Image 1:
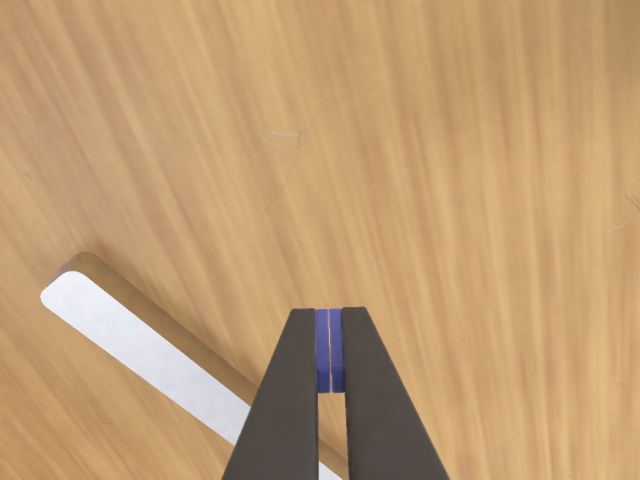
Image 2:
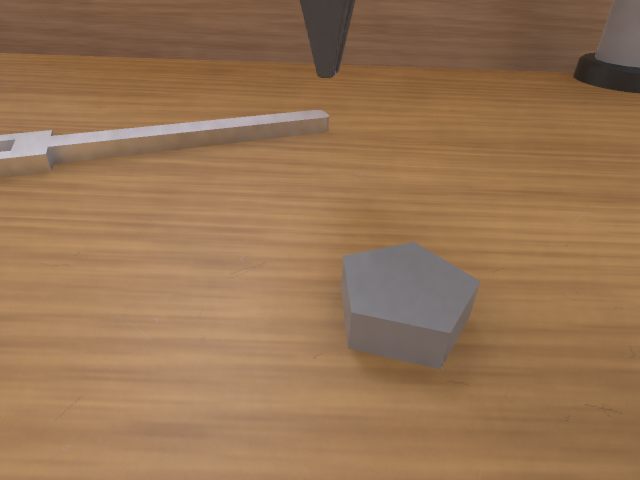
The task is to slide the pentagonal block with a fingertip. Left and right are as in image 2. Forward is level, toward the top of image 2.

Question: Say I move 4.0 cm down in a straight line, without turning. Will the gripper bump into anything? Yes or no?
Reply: No
